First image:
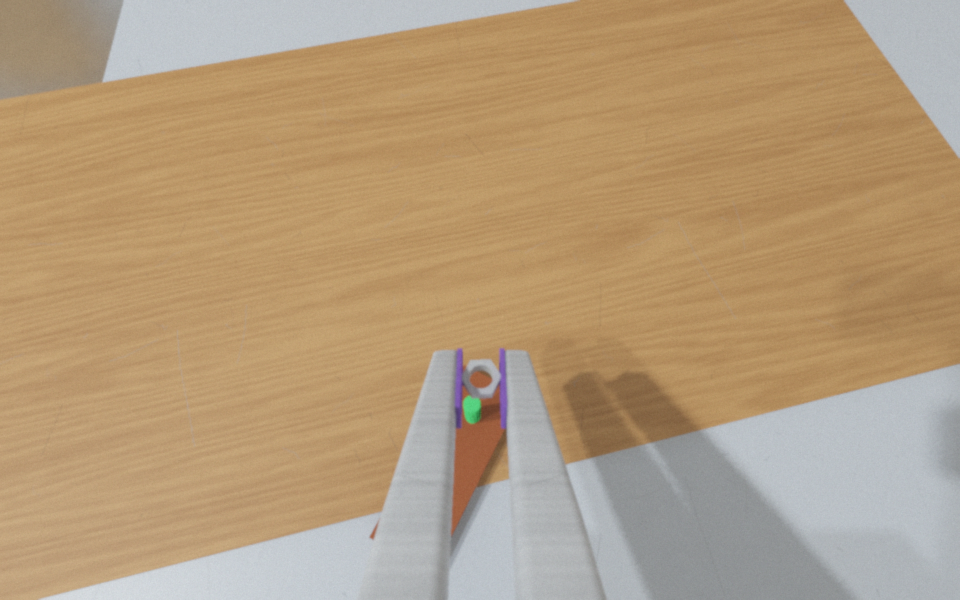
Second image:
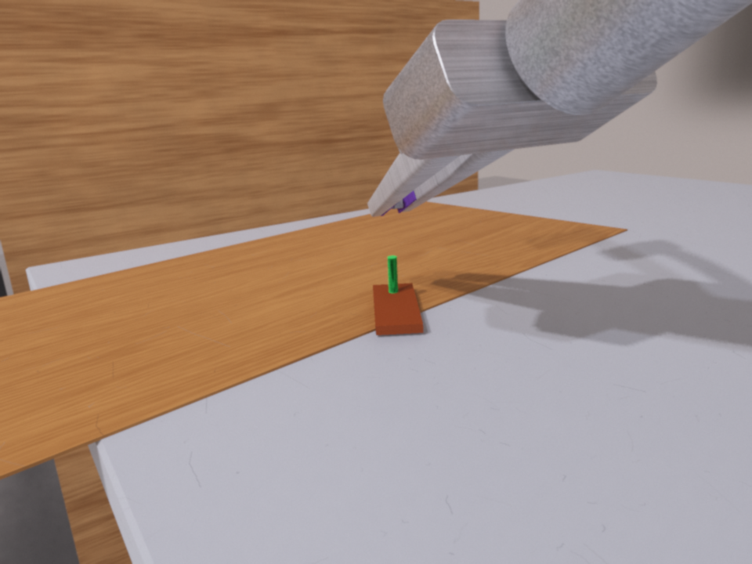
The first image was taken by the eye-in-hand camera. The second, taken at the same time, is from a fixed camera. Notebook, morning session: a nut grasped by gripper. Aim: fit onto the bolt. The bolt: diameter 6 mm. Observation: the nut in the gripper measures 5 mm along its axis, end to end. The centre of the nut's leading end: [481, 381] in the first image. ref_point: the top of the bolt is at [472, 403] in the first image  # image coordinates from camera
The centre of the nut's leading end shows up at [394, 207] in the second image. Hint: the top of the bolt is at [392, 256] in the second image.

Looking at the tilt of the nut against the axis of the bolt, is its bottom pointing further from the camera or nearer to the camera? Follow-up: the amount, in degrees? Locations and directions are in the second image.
1 degree nearer
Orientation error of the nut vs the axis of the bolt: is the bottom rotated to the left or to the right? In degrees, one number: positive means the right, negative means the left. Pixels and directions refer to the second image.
1
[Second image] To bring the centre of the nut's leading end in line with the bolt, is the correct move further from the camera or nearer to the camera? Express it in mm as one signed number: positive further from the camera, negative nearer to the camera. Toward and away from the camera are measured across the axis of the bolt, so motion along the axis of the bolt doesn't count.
-1.7
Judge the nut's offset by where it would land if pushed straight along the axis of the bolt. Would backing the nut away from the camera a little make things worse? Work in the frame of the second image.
Yes
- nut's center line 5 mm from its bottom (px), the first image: [481, 376]
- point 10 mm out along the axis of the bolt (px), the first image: [471, 397]
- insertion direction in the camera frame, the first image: [0.00, 0.39, 0.92]
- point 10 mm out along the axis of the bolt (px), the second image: [391, 240]
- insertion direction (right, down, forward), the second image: [0.05, 0.95, 0.31]
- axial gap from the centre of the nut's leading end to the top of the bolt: 28.8 mm
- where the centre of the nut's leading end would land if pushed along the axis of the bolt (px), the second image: [396, 255]
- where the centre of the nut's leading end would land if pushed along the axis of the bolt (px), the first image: [480, 402]
